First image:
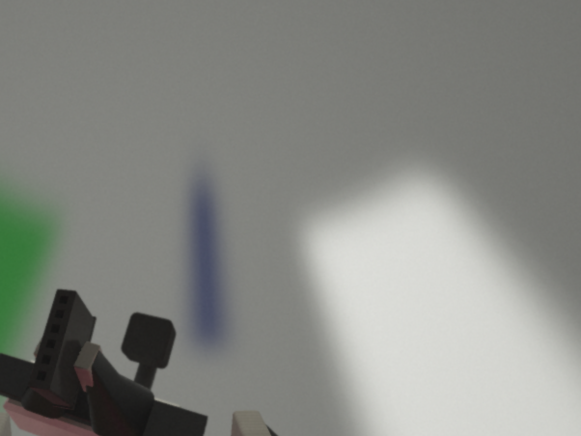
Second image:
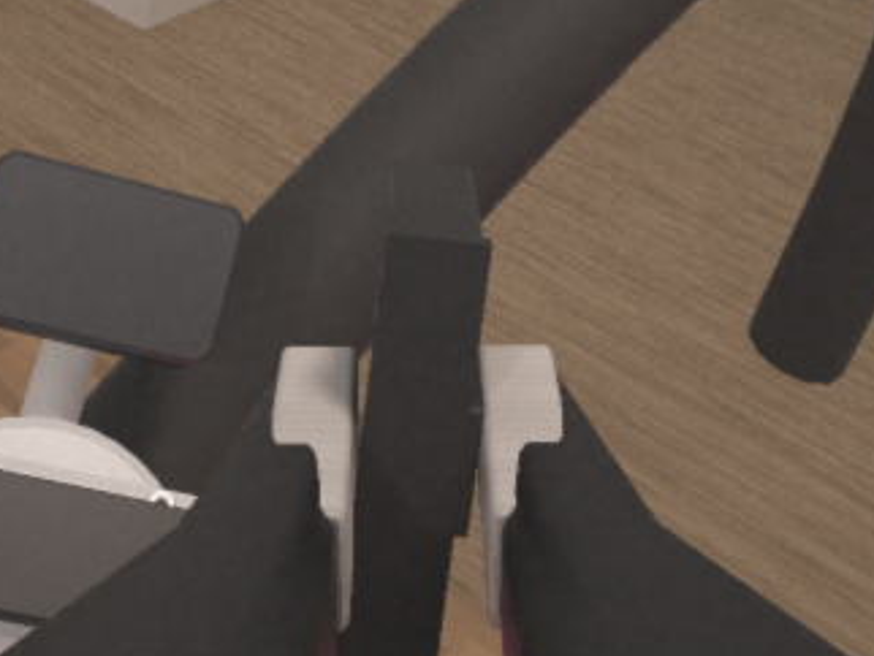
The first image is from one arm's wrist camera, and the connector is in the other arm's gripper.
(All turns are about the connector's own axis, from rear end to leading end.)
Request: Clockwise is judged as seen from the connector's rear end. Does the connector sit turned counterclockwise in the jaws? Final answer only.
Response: No
